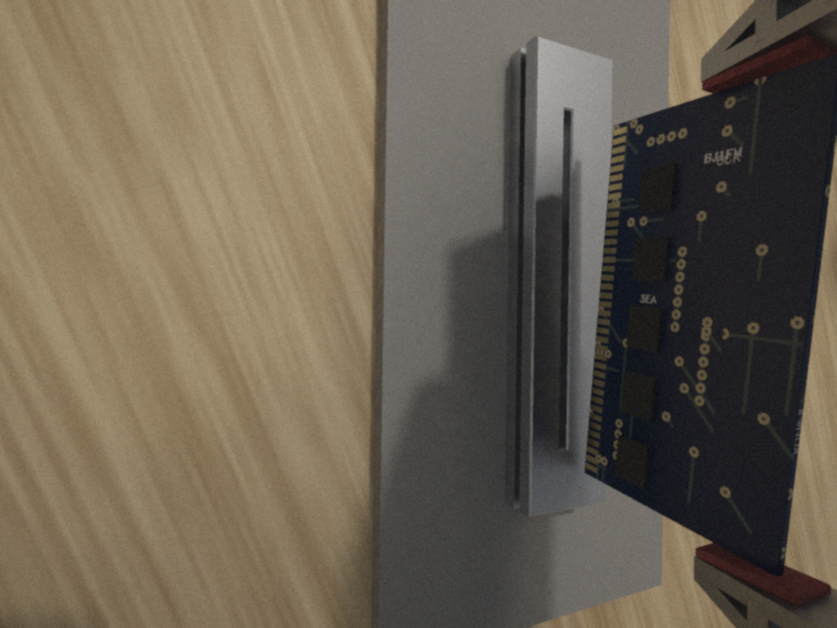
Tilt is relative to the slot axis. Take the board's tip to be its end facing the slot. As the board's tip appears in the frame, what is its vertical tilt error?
Tip tilted up
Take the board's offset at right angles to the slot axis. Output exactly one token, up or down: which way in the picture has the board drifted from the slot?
down
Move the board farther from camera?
No
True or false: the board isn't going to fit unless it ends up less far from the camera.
True
